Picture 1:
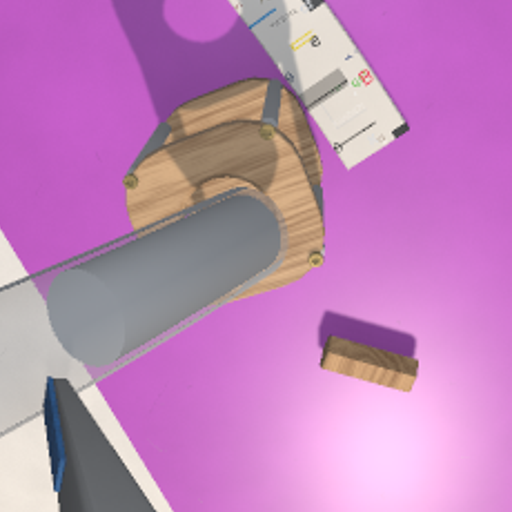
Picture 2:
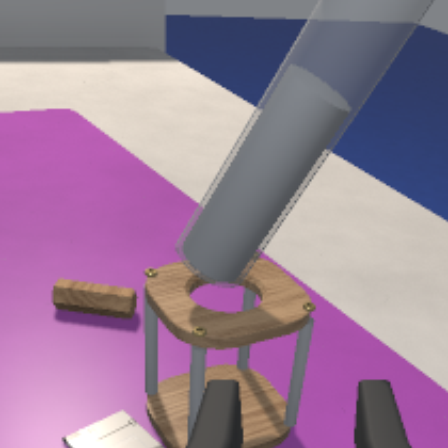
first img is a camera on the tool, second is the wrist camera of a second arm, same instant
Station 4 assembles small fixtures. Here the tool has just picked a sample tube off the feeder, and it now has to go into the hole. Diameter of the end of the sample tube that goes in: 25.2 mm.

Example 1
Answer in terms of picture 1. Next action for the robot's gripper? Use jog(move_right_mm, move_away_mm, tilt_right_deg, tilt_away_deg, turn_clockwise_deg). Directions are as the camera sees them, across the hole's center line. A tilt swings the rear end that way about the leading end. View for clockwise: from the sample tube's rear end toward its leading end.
jog(-6.5, 3.6, 25, -1, 0)
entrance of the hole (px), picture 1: [227, 222]
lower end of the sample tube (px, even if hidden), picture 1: [249, 232]
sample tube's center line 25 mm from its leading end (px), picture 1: [198, 259]
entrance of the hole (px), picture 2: [226, 289]
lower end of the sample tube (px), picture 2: [208, 264]
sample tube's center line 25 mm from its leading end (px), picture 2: [245, 205]
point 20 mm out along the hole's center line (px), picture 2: [230, 238]
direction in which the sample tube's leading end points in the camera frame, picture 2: [-0.55, 0.67, 0.50]
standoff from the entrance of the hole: 11.1 mm
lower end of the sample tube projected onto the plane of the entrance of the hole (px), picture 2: [206, 292]
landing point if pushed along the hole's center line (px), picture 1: [252, 216]
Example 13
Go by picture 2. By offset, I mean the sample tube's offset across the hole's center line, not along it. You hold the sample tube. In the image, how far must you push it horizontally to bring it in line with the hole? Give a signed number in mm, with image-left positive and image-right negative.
-6.7 mm
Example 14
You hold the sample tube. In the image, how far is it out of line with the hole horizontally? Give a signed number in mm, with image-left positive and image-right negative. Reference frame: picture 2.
+6.7 mm
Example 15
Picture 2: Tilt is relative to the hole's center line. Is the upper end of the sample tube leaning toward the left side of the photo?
No
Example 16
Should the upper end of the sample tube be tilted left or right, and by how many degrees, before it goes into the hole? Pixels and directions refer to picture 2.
Left, 25.5 degrees
